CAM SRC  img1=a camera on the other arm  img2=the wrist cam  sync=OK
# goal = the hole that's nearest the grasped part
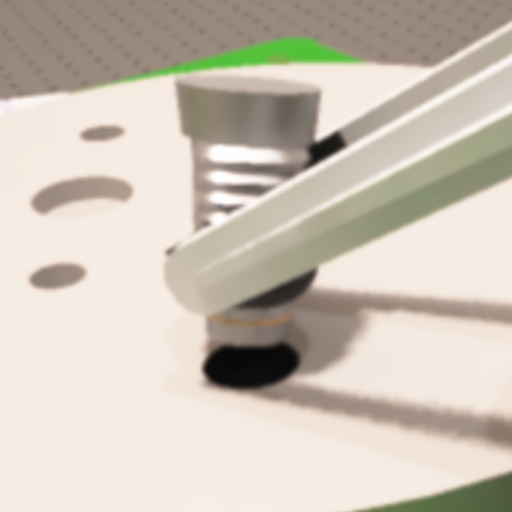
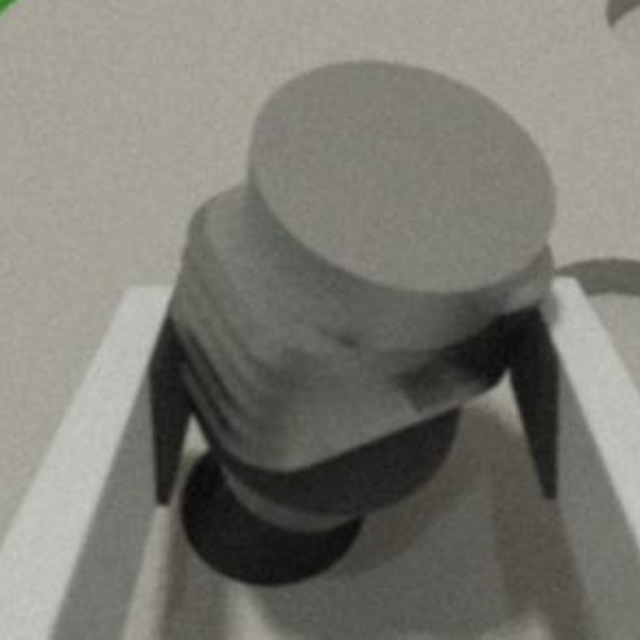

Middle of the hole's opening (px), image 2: (273, 500)
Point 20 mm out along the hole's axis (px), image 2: (262, 396)
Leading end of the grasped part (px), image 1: (247, 333)
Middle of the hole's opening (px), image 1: (251, 363)
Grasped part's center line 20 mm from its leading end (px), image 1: (248, 239)
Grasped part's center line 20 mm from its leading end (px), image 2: (335, 358)
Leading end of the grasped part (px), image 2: (298, 461)
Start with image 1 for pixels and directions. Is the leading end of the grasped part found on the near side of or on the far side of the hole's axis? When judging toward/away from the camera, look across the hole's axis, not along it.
Far side
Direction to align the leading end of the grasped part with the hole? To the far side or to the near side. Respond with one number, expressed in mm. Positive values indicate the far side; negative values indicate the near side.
-4
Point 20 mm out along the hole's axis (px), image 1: (239, 277)
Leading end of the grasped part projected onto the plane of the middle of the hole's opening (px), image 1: (250, 354)
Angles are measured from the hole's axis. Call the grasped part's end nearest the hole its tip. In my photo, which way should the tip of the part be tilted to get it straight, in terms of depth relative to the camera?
Away from the camera
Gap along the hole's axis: 5 mm
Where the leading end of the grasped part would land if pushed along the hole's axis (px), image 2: (300, 487)
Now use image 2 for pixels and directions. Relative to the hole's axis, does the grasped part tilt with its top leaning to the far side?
No
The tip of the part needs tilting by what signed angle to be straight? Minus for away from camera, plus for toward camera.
+3°
